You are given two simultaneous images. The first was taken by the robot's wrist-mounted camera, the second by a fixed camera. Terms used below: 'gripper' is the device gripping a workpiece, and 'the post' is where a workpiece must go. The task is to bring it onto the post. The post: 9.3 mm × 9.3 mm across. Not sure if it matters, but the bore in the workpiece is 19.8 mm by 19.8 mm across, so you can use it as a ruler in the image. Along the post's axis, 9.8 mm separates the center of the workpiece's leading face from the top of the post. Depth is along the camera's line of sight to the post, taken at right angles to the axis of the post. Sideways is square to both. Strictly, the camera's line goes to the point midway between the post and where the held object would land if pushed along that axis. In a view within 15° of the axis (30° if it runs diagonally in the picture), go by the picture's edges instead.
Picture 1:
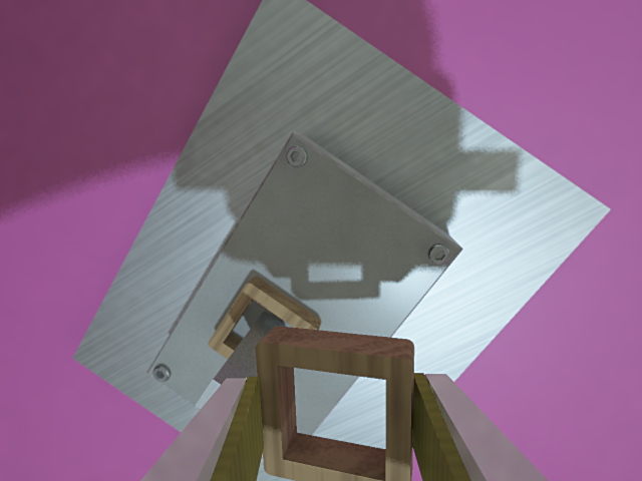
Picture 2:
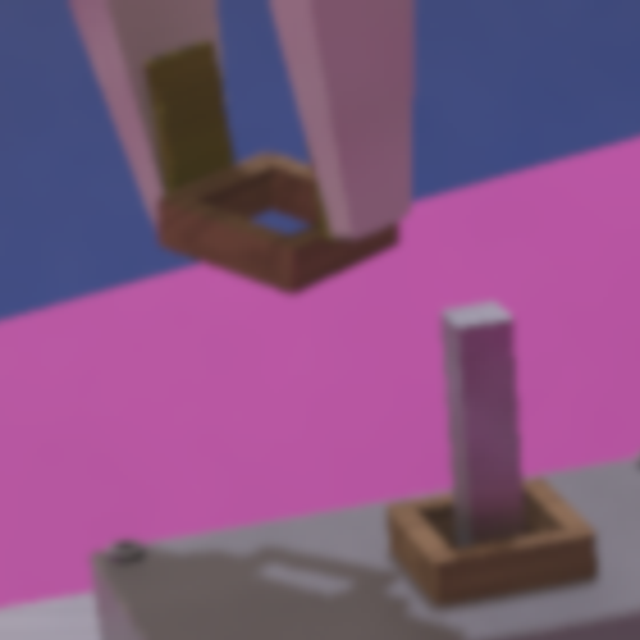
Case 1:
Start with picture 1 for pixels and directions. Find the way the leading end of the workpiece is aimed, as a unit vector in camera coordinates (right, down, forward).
[0.29, -0.19, 0.94]
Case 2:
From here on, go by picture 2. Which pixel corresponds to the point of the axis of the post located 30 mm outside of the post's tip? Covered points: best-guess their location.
[464, 124]
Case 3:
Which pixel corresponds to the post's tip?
[476, 314]
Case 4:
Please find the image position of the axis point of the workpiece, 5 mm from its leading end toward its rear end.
[280, 215]
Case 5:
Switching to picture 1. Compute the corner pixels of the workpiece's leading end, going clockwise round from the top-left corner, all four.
[272, 324], [414, 338], [412, 473], [279, 446]
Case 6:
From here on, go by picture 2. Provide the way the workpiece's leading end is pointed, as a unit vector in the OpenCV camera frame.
[-0.07, 0.79, 0.61]
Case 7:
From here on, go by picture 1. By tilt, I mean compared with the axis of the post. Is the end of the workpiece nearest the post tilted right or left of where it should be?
right
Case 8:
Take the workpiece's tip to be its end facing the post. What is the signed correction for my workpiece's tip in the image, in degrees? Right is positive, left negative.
-9°
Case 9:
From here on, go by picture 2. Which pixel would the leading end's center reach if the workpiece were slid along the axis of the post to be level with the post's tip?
[285, 305]
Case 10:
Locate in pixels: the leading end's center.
[280, 245]
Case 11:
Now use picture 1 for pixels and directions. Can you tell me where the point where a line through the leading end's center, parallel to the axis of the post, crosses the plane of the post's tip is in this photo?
[345, 370]
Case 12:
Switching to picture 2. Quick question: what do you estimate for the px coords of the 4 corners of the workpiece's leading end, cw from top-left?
[155, 246], [267, 196], [403, 244], [293, 297]
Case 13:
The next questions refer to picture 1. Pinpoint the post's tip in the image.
[219, 403]
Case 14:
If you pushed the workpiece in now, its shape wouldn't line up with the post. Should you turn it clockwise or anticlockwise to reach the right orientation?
Turn it clockwise.
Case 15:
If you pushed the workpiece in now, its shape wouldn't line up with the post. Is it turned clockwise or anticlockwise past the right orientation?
It's turned anticlockwise past it.
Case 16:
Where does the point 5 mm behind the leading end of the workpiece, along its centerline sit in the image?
[334, 412]
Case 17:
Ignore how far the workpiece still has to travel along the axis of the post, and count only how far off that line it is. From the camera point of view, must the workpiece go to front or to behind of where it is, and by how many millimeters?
To behind, 21.9 mm
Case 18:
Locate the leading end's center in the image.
[341, 397]
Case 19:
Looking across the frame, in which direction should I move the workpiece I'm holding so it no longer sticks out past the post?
To the left.
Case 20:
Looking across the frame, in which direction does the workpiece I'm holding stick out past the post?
To the right.
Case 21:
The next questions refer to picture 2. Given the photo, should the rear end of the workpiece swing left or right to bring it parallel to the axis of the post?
Left
